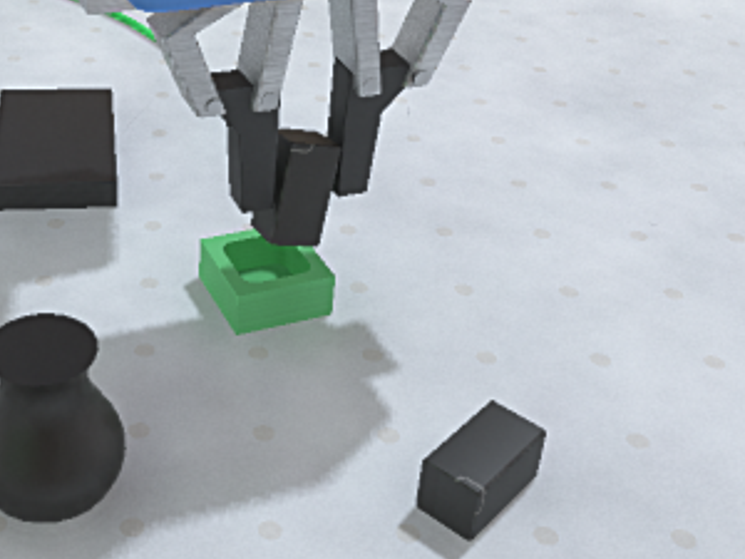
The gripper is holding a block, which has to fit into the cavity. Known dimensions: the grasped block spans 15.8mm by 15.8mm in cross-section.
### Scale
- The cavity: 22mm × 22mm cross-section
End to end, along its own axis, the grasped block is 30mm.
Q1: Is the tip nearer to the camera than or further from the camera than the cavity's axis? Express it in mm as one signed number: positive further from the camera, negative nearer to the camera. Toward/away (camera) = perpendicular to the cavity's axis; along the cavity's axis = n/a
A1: -7.3
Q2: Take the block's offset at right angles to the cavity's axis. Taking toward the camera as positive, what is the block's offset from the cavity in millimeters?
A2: 7.3 mm
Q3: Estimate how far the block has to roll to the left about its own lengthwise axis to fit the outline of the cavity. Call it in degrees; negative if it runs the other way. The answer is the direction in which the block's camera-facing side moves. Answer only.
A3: -1
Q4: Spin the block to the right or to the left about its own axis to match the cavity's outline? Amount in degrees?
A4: 1° right
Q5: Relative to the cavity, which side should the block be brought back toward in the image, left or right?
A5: Left
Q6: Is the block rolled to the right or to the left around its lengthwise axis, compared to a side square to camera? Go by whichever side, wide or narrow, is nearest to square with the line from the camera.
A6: right
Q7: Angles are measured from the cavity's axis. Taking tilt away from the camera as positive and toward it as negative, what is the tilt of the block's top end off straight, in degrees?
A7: +15°
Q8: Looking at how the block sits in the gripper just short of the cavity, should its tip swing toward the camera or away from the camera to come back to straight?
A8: Its tip should swing 15° away from the camera.
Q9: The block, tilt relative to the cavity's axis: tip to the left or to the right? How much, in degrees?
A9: 8° left
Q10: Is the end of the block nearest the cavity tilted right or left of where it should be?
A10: left
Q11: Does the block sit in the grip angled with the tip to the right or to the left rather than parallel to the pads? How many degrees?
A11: 14° left
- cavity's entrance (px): (266, 257)
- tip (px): (284, 236)
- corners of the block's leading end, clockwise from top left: (248, 224), (296, 227), (320, 247), (270, 245)
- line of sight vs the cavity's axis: 56°
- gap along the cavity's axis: 12.7 mm
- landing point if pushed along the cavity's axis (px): (281, 272)
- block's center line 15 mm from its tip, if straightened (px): (287, 191)
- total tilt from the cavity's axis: 17°
